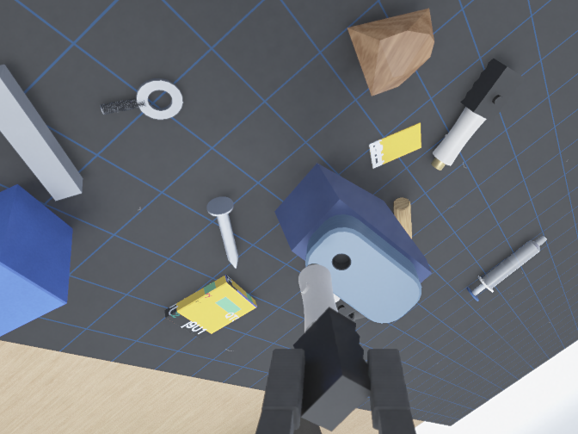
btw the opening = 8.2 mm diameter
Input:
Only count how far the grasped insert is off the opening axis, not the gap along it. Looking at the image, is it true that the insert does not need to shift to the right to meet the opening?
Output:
No

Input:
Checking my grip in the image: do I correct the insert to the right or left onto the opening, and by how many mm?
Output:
Right, 11.9 mm

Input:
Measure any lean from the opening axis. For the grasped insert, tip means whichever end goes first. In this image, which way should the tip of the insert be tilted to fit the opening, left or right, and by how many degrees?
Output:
Right, 8 degrees

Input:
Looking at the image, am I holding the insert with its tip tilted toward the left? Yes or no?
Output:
Yes

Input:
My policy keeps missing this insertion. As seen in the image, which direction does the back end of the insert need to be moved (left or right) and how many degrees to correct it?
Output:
Left, 8 degrees

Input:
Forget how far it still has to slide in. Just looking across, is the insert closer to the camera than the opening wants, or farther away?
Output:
closer
